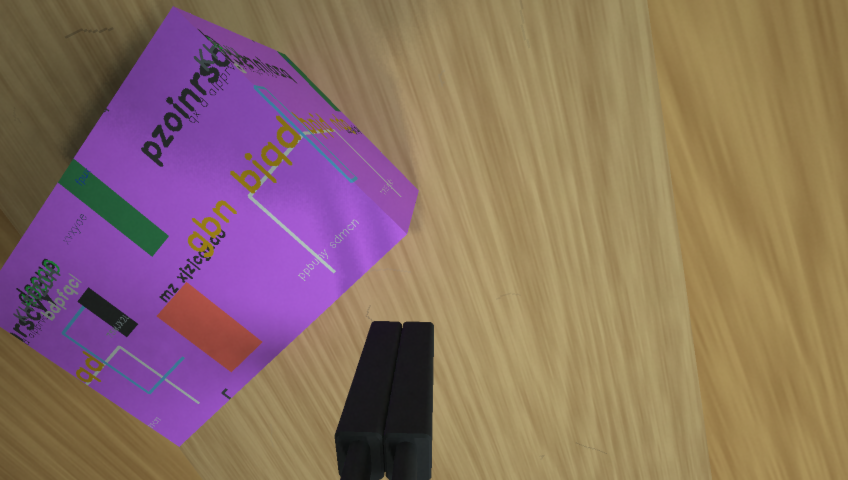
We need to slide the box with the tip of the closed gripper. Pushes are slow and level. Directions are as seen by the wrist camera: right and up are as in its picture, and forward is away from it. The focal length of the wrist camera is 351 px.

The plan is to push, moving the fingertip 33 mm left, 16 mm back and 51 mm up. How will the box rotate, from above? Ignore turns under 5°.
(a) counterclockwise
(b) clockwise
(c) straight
a

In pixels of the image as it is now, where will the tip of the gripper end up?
(268, 156)

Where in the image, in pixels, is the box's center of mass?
(235, 239)

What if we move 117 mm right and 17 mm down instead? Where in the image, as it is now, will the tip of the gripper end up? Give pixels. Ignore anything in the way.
(792, 395)

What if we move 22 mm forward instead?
(406, 321)
